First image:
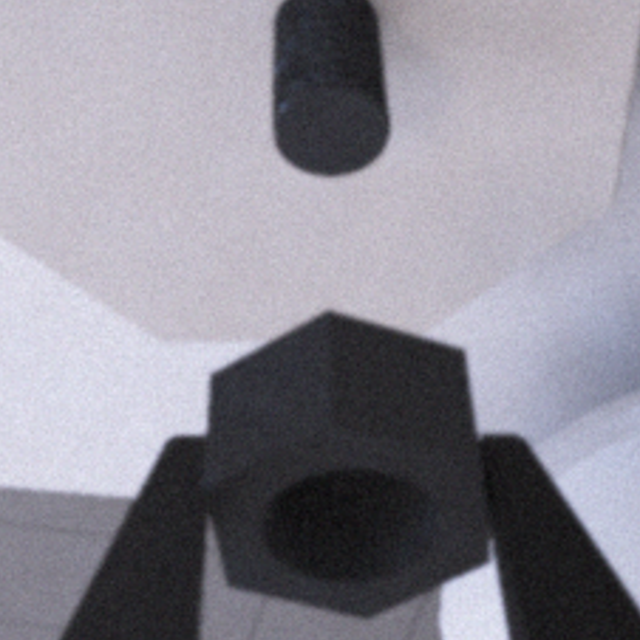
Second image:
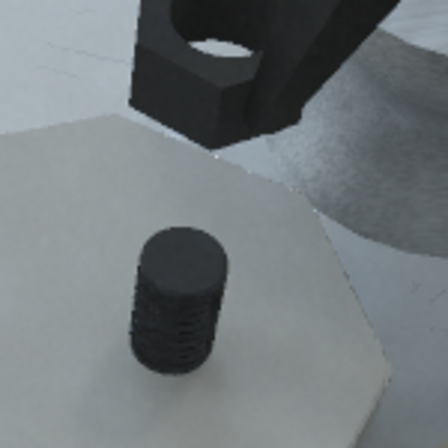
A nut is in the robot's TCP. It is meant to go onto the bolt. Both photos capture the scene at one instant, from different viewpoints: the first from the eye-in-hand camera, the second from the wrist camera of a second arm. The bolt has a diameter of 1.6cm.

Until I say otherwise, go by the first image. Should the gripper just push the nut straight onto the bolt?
Yes. It's lined up and straight, so slide it straight on.
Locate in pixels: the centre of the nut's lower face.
[345, 408]
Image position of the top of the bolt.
[331, 134]
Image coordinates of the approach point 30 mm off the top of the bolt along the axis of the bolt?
[340, 308]
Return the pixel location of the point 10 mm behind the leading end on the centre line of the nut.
[349, 493]
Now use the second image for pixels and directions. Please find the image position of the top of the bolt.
[184, 259]
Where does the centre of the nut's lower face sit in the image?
[216, 80]
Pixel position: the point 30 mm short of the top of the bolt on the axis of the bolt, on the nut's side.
[204, 142]
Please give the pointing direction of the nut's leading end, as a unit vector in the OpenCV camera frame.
[-0.02, 0.57, 0.82]
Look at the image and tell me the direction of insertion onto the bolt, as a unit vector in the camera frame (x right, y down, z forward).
[-0.03, 0.57, 0.82]
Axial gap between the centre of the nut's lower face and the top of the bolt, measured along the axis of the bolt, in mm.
43.9 mm
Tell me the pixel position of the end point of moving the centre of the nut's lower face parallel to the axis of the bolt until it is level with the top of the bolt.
[185, 258]
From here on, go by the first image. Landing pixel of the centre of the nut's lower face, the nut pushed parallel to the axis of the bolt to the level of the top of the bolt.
[331, 132]
